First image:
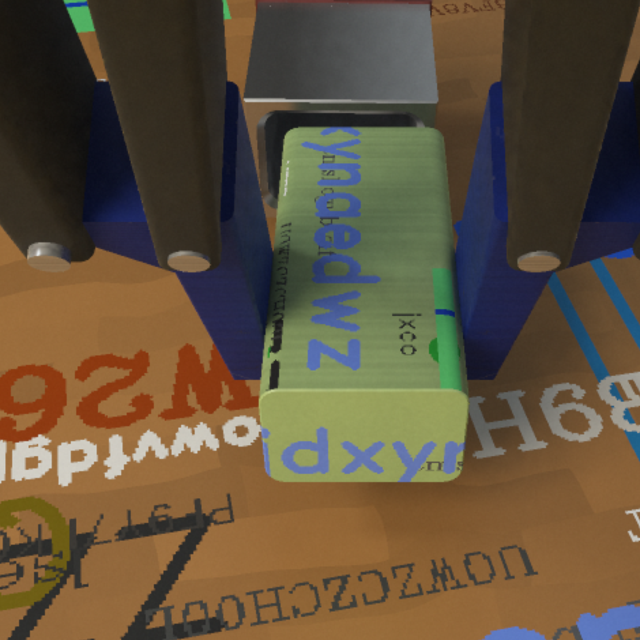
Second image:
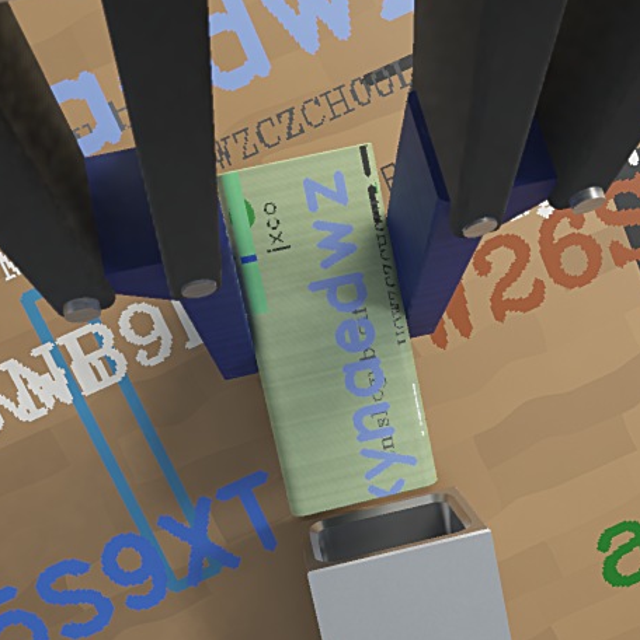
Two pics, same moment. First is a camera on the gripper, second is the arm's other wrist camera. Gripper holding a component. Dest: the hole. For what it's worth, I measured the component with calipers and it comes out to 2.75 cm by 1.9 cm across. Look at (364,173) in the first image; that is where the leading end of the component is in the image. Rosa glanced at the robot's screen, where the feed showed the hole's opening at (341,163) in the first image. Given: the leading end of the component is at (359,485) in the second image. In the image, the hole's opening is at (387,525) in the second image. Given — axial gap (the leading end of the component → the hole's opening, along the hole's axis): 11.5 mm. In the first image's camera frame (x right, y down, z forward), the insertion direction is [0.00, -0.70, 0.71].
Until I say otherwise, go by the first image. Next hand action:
Shift the component 4.2 mm left and 5.7 mm away from the camera. Then push it straight in.
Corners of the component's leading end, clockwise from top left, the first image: (283,126), (445,126), (439,216), (288,216)
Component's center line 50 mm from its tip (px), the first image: (364,375)
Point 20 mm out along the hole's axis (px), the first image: (339,228)
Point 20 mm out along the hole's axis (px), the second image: (367,430)
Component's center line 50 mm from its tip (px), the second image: (304,227)
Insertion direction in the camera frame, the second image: [0.20, 0.96, 0.17]
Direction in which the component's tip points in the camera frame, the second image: [0.20, 0.96, 0.17]
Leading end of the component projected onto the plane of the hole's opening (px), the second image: (370,540)
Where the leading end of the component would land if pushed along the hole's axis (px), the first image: (364,137)
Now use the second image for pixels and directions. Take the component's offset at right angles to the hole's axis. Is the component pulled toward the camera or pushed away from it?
pulled
